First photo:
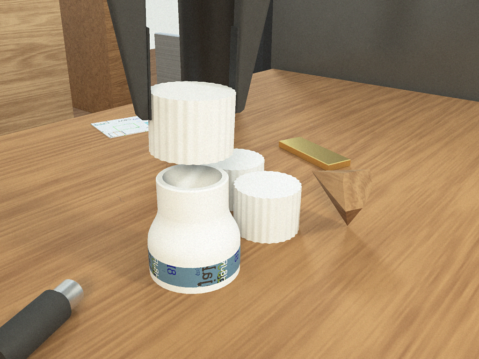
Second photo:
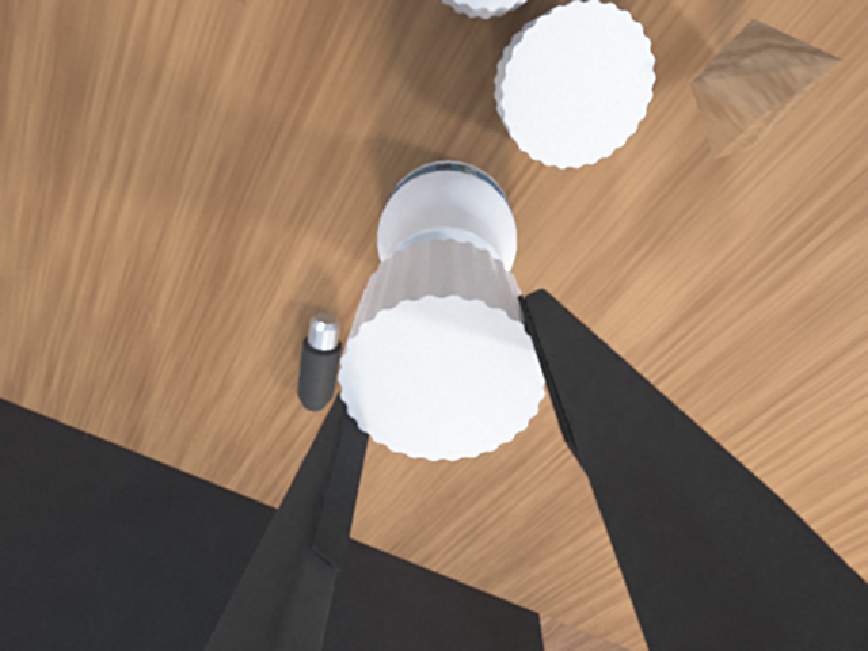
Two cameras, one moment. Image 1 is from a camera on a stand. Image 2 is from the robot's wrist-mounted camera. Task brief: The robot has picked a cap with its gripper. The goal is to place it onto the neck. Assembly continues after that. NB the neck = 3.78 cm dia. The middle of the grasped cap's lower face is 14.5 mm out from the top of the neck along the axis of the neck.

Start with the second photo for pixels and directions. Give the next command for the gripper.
It's lined up and straight, so guide it straight on.
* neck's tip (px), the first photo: (192, 175)
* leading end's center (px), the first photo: (191, 149)
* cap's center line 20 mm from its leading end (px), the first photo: (191, 111)
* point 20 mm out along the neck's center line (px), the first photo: (191, 139)
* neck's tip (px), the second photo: (443, 289)
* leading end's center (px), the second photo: (442, 314)
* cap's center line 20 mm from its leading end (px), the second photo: (442, 357)
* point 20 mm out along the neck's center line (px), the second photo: (441, 325)
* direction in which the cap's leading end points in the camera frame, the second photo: [0.00, -0.48, 0.88]
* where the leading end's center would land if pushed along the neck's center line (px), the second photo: (443, 289)
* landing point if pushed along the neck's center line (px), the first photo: (192, 175)
